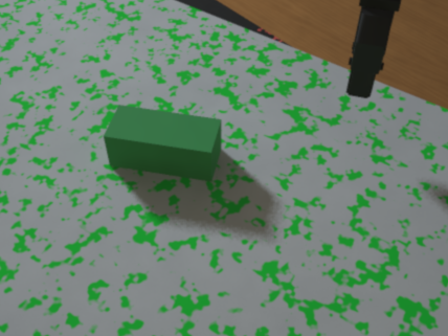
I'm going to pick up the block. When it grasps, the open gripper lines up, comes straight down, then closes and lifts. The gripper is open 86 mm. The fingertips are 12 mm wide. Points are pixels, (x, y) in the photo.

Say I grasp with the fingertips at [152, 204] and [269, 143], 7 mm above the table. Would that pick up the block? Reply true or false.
false
